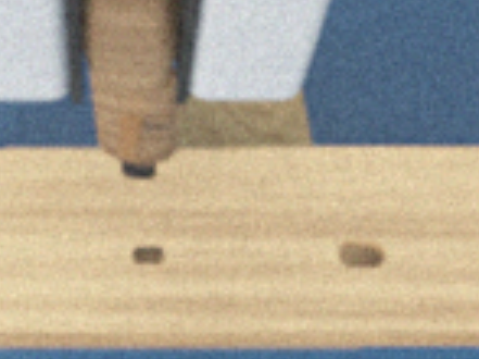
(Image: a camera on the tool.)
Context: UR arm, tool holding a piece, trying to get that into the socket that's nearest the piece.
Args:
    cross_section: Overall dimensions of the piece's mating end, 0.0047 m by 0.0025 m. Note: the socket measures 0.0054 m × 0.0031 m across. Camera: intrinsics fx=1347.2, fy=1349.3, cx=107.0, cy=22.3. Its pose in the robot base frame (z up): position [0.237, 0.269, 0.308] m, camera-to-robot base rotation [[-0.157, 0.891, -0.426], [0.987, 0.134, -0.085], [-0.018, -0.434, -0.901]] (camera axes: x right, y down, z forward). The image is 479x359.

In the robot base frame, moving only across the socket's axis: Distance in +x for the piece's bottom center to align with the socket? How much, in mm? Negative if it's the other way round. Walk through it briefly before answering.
Move right ≈ 1.6 mm, along [-0.13, 0.99, 0.00]
Move away from the camera ≈ 1.8 mm, along [-0.99, -0.13, 0.00]
x: 1.6 × -0.13 + 1.8 × -0.99 = -2.0 mm
Answer: -2.0
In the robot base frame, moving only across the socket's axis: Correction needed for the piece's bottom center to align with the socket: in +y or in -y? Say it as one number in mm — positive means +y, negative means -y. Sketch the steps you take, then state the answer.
Move right ≈ 1.6 mm, along [-0.13, 0.99, 0.00]
Move away from the camera ≈ 1.8 mm, along [-0.99, -0.13, 0.00]
y: 1.6 × 0.99 + 1.8 × -0.13 = 1.4 mm
Answer: 1.4
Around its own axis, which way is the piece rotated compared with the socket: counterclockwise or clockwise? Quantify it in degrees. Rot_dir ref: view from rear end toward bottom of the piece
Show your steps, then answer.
Across its bottom, its midline runs from (120, 168) to (156, 172)
Matched to the socket, that would run from (120, 170) to (156, 170)
So it's rolled about 8° clockwise
Answer: clockwise, 8°
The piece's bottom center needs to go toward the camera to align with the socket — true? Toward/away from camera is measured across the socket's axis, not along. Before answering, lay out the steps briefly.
Bottom at (138, 170), socket at (148, 255)
Gap along the axis ≈ 45.3 mm
Pushed straight in, it lands at (137, 265)
Its miss has a component of 10.8 px toward the camera
Scale that way ≈ 6.11 px/mm
Offset = 10.8 / 6.11 = 1.8 mm
Answer: no
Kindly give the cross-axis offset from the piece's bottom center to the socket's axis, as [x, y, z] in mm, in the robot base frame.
[-2.0, 1.4, 0.0]
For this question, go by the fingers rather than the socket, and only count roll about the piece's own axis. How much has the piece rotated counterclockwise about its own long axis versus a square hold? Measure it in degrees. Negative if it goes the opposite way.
-8
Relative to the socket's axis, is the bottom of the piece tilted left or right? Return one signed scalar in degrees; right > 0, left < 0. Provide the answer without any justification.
1
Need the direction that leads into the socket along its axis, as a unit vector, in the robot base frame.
[0.00, 0.00, -1.00]
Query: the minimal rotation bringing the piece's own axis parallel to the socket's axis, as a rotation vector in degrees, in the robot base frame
[-1, -1, 0]
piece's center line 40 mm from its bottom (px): (132, 43)
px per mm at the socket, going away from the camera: 6.1
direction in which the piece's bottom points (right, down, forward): [0.04, 0.43, 0.90]
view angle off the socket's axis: 16°
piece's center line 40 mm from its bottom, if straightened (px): (139, 40)
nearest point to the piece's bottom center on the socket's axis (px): (151, 158)
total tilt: 1°
